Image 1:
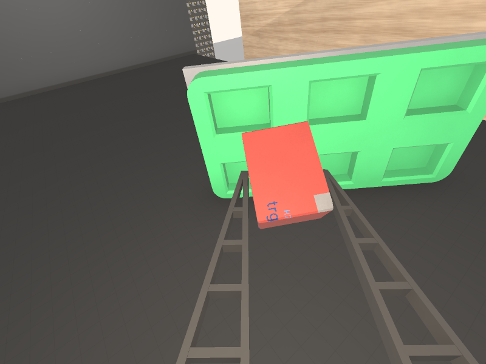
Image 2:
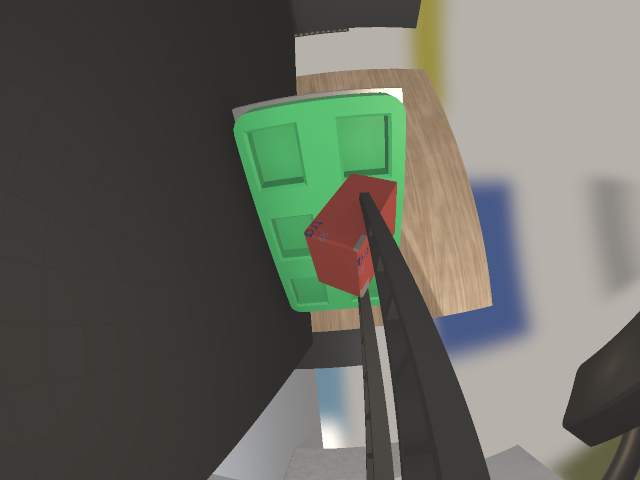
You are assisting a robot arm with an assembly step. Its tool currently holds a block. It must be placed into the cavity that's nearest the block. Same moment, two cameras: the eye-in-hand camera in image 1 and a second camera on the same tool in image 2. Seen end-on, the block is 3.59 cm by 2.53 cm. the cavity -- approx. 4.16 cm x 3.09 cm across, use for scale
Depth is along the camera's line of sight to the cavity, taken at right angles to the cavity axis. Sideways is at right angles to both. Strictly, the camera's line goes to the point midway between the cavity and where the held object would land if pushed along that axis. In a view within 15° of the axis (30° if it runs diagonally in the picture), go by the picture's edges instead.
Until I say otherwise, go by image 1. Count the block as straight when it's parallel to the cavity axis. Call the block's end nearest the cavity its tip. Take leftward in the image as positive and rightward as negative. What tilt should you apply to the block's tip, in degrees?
-7°
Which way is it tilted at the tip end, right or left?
left
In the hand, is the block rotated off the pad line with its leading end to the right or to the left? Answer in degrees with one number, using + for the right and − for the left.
-9
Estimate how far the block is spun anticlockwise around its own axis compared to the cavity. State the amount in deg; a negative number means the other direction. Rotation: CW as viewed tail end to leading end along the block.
1
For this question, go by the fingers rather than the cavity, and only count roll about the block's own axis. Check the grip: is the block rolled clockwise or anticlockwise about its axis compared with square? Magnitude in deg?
3° anticlockwise
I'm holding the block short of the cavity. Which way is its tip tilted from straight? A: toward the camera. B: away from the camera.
A
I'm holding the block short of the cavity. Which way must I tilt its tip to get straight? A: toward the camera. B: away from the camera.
B
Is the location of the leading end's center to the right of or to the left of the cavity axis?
Right
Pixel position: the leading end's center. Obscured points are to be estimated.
(273, 137)
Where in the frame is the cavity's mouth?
(240, 113)
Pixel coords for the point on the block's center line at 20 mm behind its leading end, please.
(280, 169)
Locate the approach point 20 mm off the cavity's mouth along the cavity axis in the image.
(240, 126)
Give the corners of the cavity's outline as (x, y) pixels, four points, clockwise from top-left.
(207, 94), (269, 88), (271, 130), (215, 135)
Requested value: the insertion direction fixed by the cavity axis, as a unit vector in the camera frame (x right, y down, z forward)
[0.00, -0.64, 0.77]
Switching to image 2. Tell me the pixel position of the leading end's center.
(375, 203)
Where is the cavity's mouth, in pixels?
(365, 148)
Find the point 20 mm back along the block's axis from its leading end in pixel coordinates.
(361, 226)
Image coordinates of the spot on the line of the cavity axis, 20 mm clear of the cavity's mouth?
(371, 160)
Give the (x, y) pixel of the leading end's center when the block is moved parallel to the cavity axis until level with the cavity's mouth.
(365, 175)
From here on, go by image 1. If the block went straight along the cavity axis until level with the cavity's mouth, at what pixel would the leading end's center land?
(268, 112)
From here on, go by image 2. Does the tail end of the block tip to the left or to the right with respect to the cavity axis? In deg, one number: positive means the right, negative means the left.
-32
